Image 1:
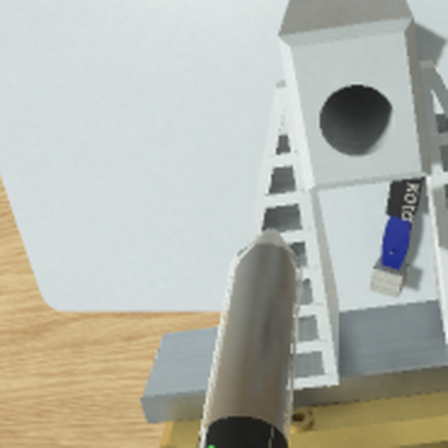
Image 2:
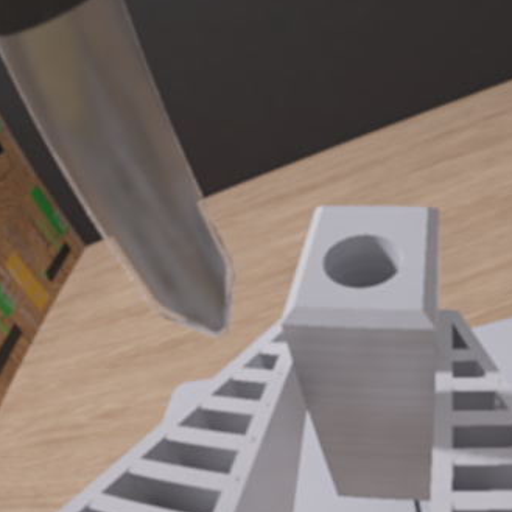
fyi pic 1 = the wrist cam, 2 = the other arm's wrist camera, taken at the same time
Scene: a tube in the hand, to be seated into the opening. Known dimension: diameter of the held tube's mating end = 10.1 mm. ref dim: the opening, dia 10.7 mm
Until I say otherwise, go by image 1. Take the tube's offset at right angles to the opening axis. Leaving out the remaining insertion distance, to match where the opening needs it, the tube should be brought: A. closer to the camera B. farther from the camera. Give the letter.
A

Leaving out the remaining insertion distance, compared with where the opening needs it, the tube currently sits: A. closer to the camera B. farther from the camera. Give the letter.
B

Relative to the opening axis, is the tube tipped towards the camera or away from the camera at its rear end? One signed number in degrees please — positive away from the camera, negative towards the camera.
10

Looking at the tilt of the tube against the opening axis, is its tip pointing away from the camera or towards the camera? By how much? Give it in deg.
Towards, 10 degrees
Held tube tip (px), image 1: x=271, y=235
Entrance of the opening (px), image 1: x=357, y=121
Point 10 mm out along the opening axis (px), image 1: x=358, y=144
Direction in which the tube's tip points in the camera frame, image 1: [0.04, -0.65, 0.76]
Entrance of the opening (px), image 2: x=362, y=260
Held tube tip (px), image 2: x=219, y=327
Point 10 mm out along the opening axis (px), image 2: x=355, y=198
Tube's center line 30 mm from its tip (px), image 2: x=104, y=121
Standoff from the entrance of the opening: 2.1 mm
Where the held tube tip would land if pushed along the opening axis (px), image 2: x=224, y=339
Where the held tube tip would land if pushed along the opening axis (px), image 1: x=272, y=229
